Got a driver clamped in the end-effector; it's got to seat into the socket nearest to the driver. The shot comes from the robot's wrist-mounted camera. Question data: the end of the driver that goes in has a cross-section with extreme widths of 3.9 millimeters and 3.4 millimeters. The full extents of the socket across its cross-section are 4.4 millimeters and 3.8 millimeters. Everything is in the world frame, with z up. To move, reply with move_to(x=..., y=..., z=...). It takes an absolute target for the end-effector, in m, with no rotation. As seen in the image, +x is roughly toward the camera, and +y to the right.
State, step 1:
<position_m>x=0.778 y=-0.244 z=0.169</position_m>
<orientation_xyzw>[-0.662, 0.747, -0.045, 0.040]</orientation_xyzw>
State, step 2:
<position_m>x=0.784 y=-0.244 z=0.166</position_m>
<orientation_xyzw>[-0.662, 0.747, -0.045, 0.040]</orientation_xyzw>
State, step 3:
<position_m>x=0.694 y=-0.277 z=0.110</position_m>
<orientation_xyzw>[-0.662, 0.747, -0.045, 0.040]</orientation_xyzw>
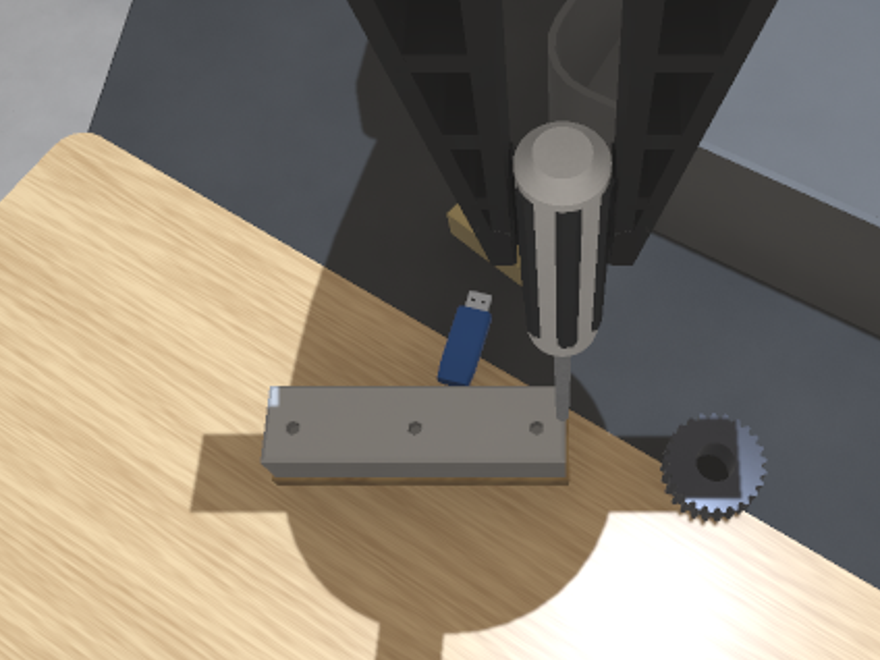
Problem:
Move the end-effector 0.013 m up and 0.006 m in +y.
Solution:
move_to(x=0.694, y=-0.271, z=0.123)
